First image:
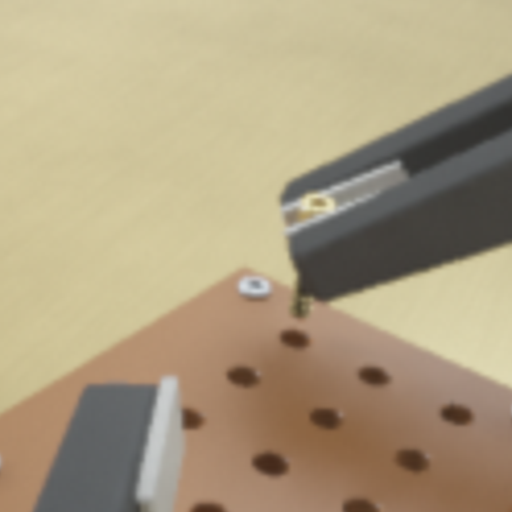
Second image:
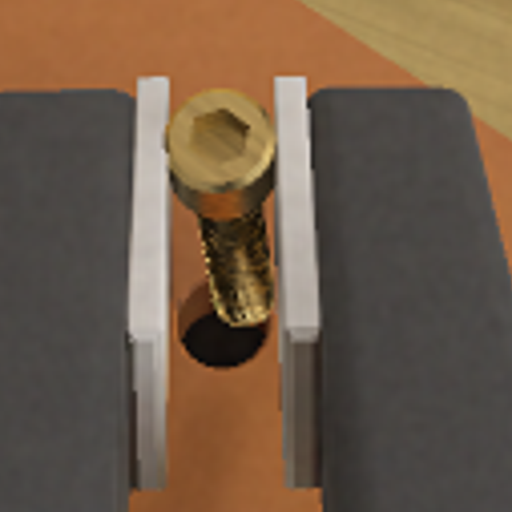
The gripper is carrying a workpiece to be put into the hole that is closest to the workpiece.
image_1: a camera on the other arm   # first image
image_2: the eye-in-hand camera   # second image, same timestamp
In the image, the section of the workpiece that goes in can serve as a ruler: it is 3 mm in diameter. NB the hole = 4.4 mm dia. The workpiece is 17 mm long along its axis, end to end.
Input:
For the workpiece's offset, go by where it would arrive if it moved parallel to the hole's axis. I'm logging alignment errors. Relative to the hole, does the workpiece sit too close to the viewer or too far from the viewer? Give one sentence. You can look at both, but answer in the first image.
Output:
It sits too far from the viewer.
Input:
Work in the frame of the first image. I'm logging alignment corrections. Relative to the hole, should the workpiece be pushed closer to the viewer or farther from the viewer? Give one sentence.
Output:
It should be pushed closer to the viewer.
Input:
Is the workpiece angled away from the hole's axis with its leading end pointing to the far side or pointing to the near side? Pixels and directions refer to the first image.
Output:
Far side
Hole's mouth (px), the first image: (295, 338)
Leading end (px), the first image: (299, 313)
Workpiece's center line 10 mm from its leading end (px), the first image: (310, 251)
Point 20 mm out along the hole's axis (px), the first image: (319, 208)
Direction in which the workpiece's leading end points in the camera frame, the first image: [-0.16, 0.87, 0.46]
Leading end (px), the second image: (244, 297)
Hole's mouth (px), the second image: (222, 322)
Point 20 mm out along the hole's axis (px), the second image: (213, 146)
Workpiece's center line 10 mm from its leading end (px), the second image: (230, 210)
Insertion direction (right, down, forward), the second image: [0.02, 0.58, 0.81]
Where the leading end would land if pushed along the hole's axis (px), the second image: (244, 323)
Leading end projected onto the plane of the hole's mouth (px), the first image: (295, 334)
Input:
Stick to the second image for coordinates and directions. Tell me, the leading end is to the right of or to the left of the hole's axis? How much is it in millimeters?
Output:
1 mm right
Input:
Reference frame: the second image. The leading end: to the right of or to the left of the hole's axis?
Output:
Right
